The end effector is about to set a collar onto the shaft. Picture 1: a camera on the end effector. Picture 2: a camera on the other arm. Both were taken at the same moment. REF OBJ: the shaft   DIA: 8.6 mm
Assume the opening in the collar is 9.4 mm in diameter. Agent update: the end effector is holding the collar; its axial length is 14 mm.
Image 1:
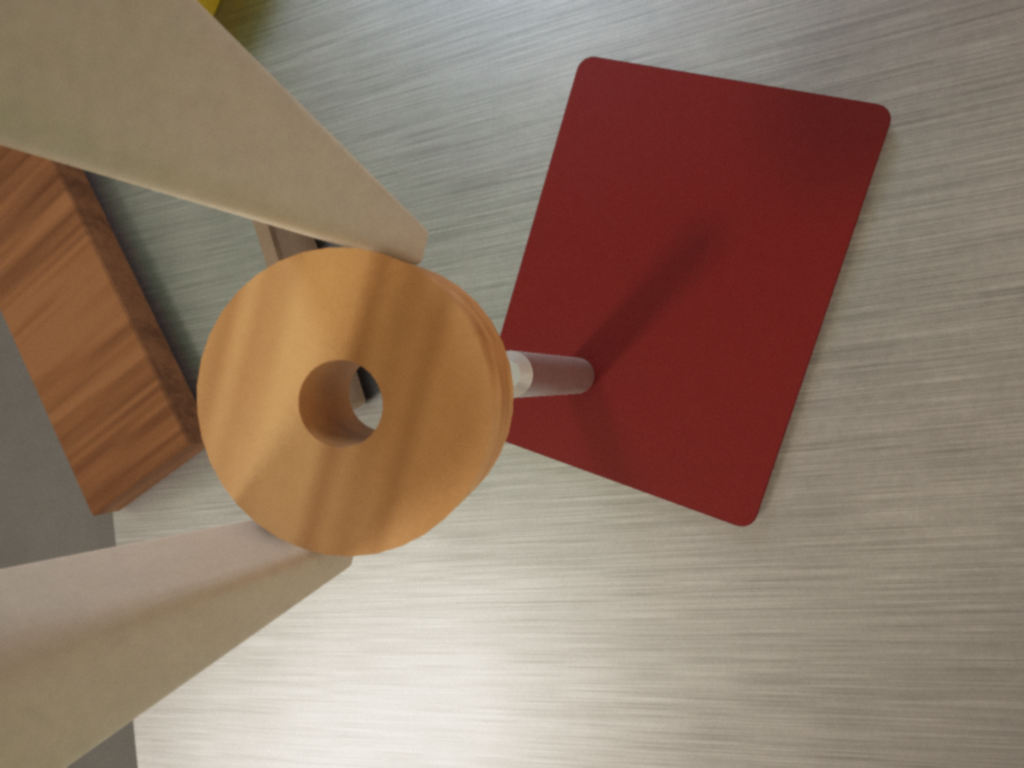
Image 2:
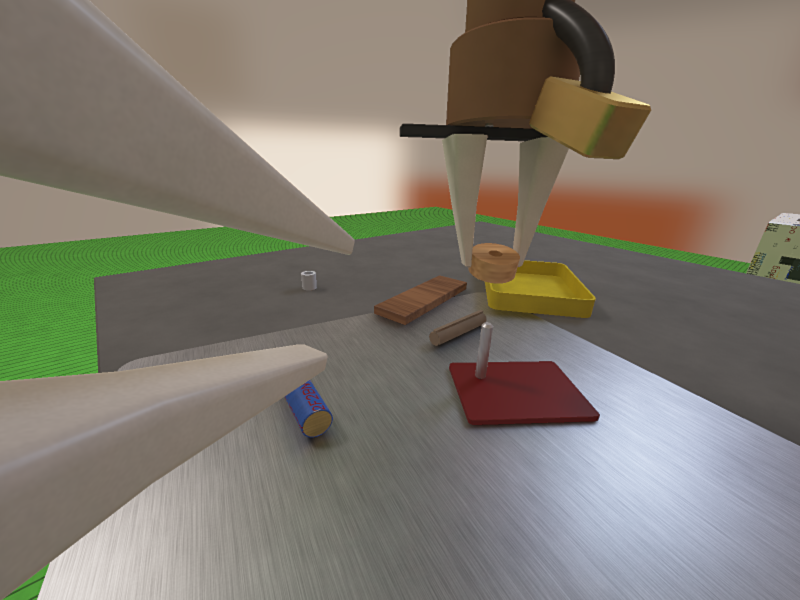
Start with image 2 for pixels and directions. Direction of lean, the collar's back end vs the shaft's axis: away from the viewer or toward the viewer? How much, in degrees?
11 degrees toward

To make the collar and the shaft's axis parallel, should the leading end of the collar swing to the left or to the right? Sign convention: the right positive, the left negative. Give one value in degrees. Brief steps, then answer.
Leading end at (491, 271)
10 mm back along its center line: (494, 259)
If it were straight, that would be at (493, 257)
The difference has a component of 1.1 px to the right
At about 1.47 px/mm, that's 1.1 / 1.47 = 0.7 mm
Its back end leans asin(0.7 / 10) = 4° that way, so its leading end points to the left
Final answer: 4

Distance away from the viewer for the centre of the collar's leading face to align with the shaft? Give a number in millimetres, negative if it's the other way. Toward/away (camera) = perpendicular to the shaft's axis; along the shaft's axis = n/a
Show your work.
Image 2: leading end at (491, 271), shaft at (487, 323)
Image 1: leading end at (384, 394), shaft at (507, 374)
Let g be the gap along the axis, d the offset away from image 2's camera, and s the offset to the right in image 2
s ≈ -2.6 mm
In image 2 it looks 37.2 mm out along the axis: 0.9 g + 0.43 d = 37.2
In image 1 it looks 2.8 mm across the axis (down is positive): -0.59 d - 0.8 s = 2.8
Solving: g = 41.9 mm, d = -1.2 mm
Final answer: 1.2

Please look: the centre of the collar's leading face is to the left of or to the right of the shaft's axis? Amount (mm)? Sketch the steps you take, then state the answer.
Leading end at (491, 271), shaft at (487, 323)
Gap along the axis ≈ 41.7 mm
Pushed straight on, it lands at (484, 323)
Its miss has a component of 3.5 px to the left
Scale that way ≈ 1.36 px/mm
Offset = 3.5 / 1.36 = 2.6 mm
Final answer: 2.6 mm left

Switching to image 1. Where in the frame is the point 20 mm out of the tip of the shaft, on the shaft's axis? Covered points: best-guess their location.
(460, 373)

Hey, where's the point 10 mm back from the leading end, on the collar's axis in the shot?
(355, 400)

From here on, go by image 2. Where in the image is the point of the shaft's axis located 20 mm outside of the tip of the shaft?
(491, 299)

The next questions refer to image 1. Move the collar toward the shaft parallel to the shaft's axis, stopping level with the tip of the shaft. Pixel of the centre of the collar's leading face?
(503, 389)
